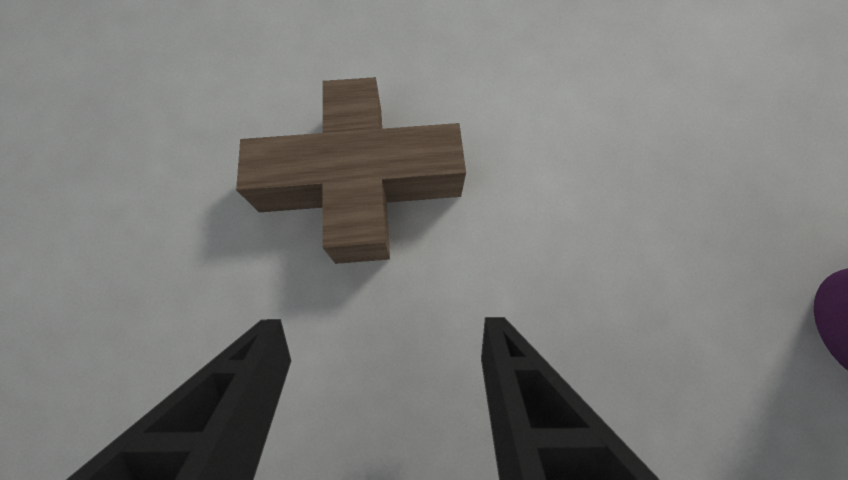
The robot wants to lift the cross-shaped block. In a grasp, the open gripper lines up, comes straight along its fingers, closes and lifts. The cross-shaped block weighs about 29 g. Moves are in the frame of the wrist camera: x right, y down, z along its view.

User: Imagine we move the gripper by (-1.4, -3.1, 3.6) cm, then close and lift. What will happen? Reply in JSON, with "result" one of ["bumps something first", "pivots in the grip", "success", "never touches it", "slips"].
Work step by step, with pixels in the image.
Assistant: Open fingertips: (282, 224) and (427, 222)
Their height above the table: 1.2 cm
Way in: clear.
The fingers overlap it by 1.3 cm from their tips.
Width at the pads: 2.0 cm
Once gripped, the pads press on it head-on.
Weight: about 29 g
Center of mass: (355, 169)
The pads can hold that.
Answer: {"result": "success"}

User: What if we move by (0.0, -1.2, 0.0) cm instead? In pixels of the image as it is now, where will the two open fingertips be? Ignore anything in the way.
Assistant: (286, 295) and (482, 293)

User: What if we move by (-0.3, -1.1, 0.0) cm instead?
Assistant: (275, 297) and (472, 295)
